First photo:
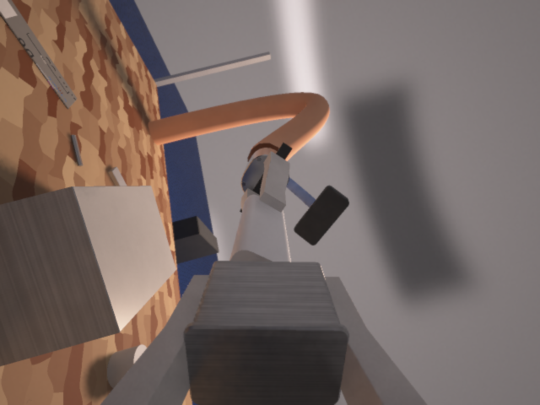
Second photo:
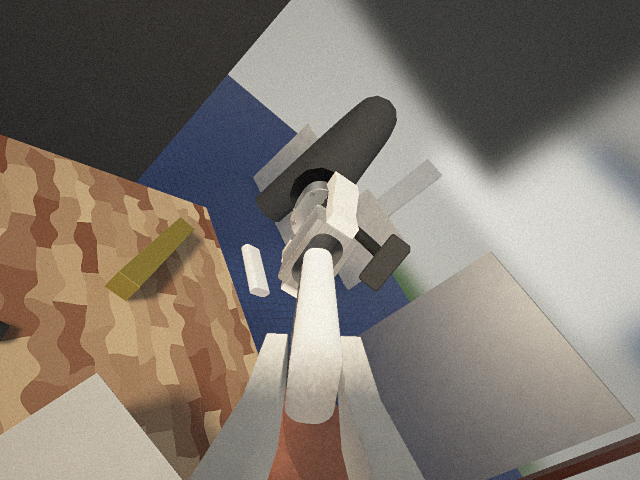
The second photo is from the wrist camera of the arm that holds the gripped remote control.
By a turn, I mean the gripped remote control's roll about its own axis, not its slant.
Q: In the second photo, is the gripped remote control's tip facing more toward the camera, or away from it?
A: away
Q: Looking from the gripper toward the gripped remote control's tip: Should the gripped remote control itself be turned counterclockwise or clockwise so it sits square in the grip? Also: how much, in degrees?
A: 4.4 degrees counterclockwise
